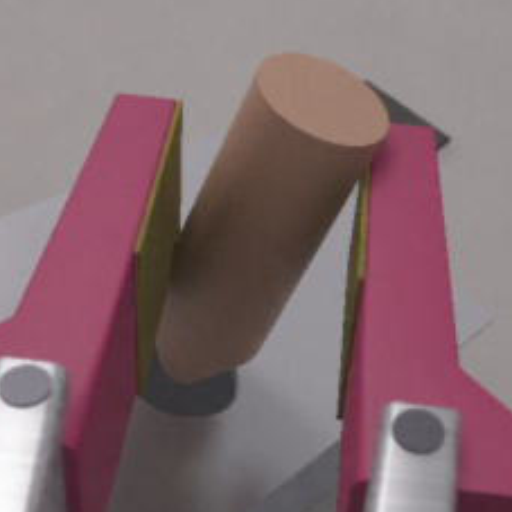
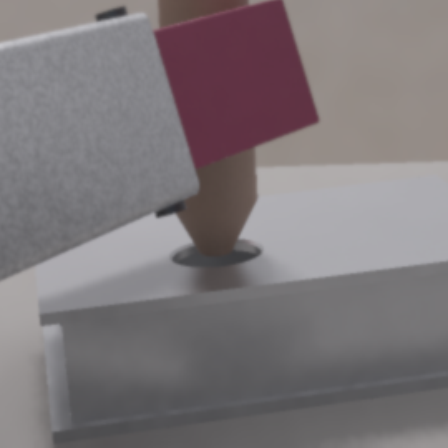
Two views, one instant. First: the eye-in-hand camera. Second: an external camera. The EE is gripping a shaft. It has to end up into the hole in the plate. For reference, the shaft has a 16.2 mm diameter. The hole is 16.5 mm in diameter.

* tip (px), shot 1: [182, 365]
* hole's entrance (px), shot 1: [182, 366]
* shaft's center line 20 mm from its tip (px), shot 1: [234, 267]
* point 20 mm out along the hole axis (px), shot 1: [225, 266]
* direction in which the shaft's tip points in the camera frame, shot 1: [-0.39, 0.72, 0.58]
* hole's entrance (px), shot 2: [216, 252]
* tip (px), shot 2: [215, 250]
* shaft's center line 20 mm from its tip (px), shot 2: [210, 144]
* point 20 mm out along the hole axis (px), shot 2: [207, 145]
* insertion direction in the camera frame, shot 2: [0.09, 0.99, 0.15]
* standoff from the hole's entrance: 0.3 mm
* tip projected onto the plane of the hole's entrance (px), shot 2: [215, 252]
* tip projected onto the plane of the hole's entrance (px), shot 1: [181, 367]
